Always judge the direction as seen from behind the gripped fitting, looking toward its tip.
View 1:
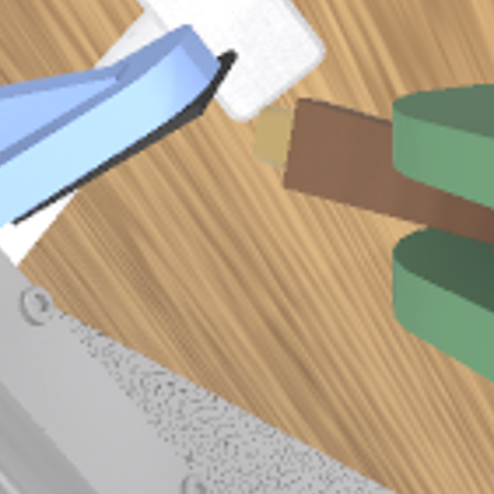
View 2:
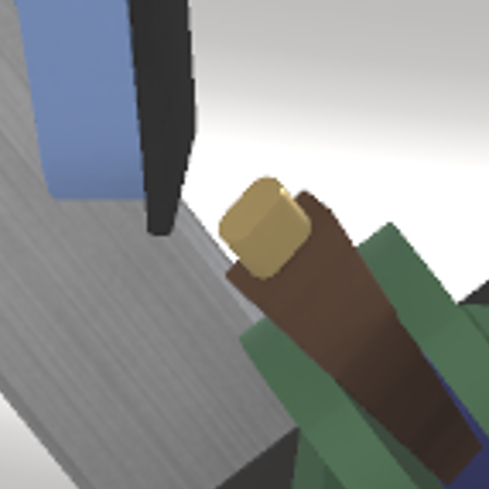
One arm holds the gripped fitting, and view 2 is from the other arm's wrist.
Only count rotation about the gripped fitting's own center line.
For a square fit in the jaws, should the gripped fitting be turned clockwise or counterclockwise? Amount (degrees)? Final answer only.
Counterclockwise, 12 degrees
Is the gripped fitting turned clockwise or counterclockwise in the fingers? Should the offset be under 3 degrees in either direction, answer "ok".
Clockwise
